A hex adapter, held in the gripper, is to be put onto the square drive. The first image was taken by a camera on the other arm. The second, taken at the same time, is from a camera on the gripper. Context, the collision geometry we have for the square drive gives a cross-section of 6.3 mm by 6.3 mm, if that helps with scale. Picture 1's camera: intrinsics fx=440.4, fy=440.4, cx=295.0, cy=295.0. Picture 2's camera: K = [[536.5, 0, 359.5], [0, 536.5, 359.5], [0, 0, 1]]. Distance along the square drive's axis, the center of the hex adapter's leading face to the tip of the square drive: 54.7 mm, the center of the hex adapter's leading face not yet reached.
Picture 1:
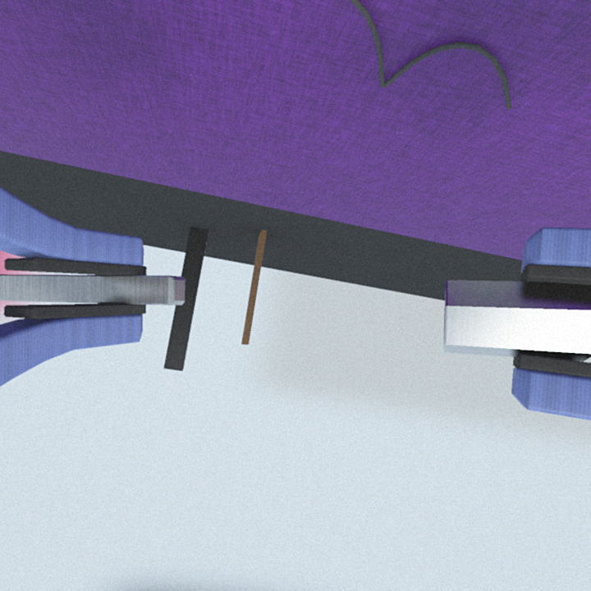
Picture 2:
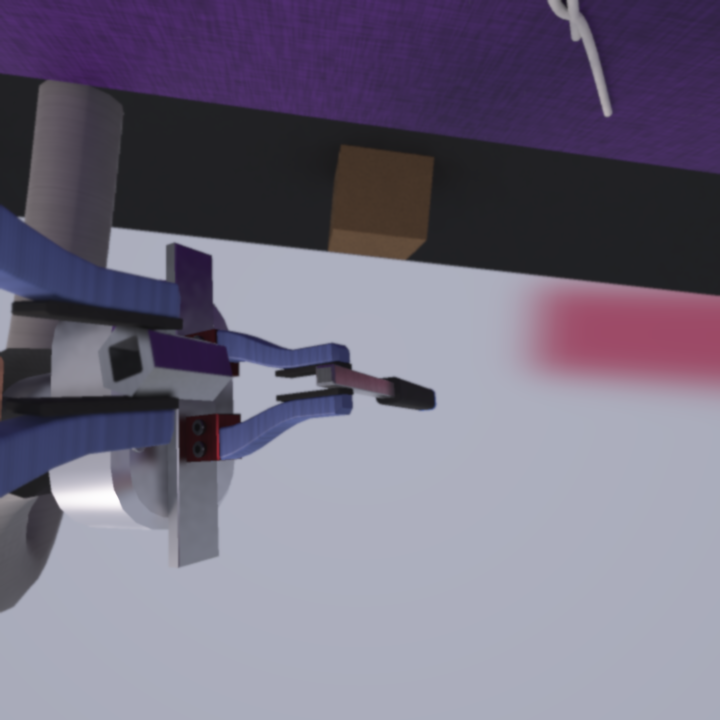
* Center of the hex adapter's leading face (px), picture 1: (444, 316)
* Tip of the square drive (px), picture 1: (179, 290)
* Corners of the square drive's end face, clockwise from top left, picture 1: (173, 278), (185, 278), (185, 302), (173, 302)
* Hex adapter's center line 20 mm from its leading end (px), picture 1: (572, 322)
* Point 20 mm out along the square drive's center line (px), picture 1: (267, 291)
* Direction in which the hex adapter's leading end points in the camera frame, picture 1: [-0.95, -0.03, 0.31]
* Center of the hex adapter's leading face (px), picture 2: (207, 370)
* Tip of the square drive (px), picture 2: (324, 375)
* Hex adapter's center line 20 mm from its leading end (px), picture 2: (134, 360)
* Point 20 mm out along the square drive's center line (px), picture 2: (295, 367)
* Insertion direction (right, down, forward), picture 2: [0.33, 0.12, 0.94]
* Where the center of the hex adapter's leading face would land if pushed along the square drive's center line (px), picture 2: (314, 388)
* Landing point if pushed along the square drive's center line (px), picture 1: (170, 309)
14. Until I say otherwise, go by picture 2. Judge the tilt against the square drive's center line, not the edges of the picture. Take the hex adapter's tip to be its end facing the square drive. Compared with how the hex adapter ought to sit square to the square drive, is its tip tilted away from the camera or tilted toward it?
Toward it
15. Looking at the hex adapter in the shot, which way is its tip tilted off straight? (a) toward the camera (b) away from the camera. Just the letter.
a
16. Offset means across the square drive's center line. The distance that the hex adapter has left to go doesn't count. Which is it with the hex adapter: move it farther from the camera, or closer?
Move it closer to the camera, 2 mm.
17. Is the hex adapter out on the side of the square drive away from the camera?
Yes
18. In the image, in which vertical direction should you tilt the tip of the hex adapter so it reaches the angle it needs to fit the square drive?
Down
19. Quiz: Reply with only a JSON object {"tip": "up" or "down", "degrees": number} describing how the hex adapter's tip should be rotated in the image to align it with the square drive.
{"tip": "down", "degrees": 2}
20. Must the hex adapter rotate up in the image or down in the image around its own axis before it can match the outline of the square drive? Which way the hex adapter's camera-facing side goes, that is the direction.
Down
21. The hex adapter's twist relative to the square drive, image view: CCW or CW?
CCW
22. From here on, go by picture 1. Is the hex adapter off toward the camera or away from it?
toward
